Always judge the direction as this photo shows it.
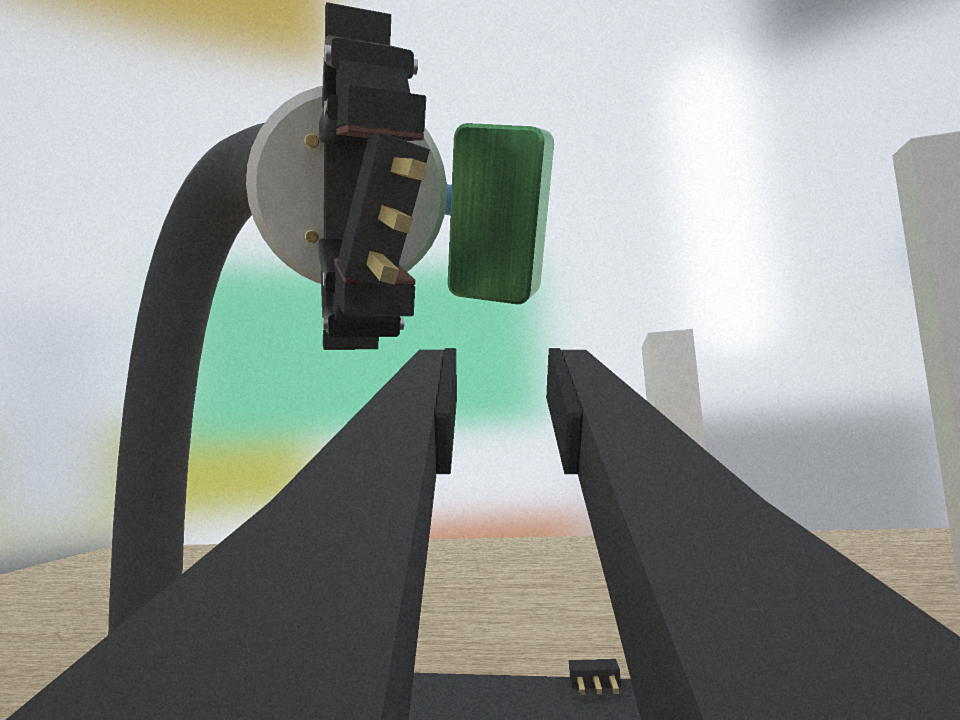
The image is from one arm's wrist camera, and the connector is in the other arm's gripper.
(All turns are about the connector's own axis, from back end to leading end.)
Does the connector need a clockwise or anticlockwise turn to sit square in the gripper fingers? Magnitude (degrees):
12.6 degrees anticlockwise
